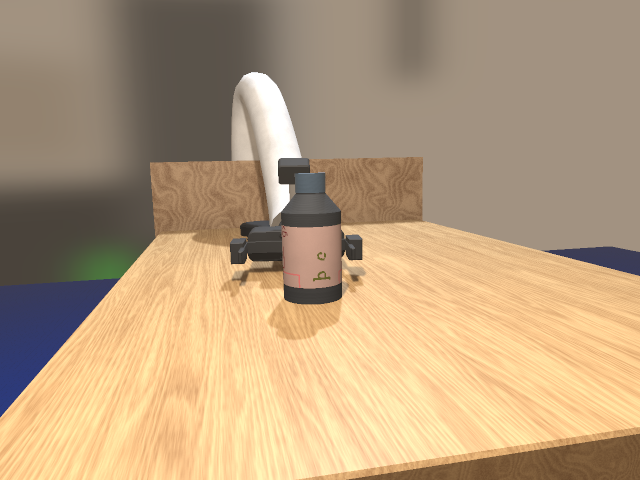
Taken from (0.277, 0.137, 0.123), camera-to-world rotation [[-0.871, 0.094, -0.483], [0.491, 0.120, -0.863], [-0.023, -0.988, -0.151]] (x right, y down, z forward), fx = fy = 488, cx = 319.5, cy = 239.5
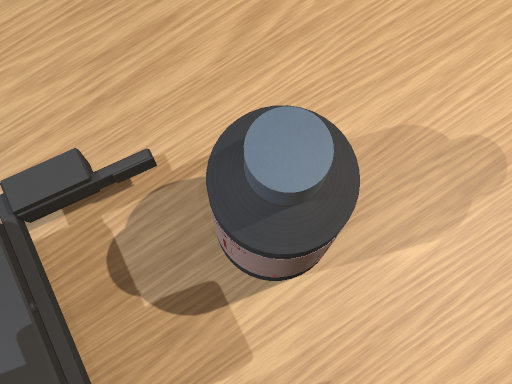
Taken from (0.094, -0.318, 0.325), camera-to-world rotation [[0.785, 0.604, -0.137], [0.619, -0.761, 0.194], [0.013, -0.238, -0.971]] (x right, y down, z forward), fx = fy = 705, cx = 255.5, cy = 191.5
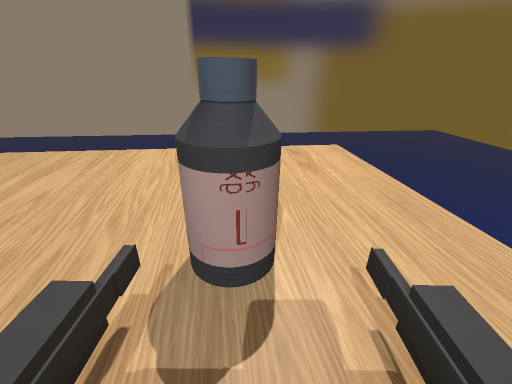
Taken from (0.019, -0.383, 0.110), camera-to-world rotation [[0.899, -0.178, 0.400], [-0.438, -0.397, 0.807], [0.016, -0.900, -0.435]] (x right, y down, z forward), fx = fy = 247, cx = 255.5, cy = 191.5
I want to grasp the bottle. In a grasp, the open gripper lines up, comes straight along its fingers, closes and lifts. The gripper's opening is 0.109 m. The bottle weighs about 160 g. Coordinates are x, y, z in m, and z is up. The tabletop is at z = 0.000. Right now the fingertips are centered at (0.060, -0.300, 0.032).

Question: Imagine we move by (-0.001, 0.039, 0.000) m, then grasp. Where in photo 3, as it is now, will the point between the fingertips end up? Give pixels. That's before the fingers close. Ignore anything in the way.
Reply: (224, 217)

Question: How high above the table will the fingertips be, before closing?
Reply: 0.032 m

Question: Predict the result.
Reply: It's held firmly, and lifts cleanly.
